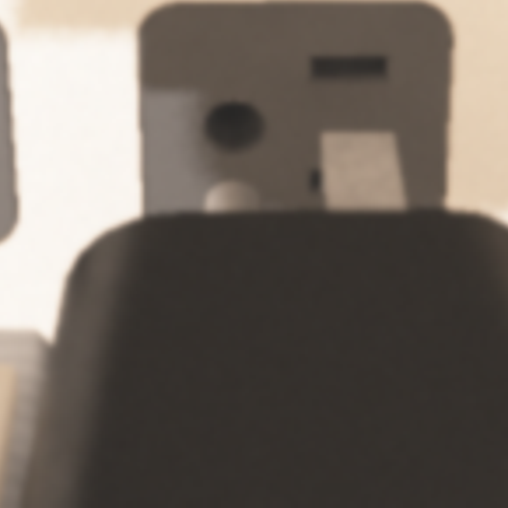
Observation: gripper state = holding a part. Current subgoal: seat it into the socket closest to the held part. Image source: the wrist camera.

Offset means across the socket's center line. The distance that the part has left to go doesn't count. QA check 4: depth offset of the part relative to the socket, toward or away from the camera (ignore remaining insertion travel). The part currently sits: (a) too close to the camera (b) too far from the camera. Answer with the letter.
b
